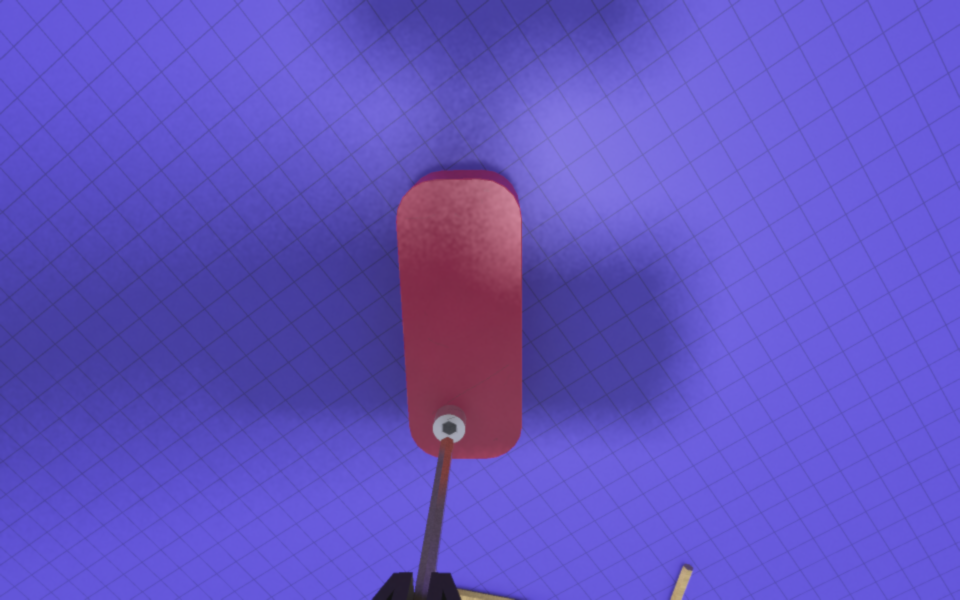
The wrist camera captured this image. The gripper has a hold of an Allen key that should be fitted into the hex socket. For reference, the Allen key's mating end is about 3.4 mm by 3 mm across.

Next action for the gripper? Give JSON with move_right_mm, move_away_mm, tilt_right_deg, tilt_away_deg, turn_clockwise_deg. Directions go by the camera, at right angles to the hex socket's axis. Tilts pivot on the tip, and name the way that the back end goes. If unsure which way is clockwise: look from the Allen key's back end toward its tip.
{"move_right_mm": -0.1, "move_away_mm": 0.1, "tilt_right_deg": 0, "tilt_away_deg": 0, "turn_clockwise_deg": 0}
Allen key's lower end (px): (447, 442)
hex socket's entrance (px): (449, 429)
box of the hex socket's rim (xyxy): [442, 422, 455, 435]
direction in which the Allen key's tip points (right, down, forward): [0.03, -0.31, 0.95]
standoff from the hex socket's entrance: 6 mm
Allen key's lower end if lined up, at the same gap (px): (446, 442)
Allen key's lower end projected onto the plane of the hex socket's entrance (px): (449, 428)
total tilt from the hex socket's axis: 0°
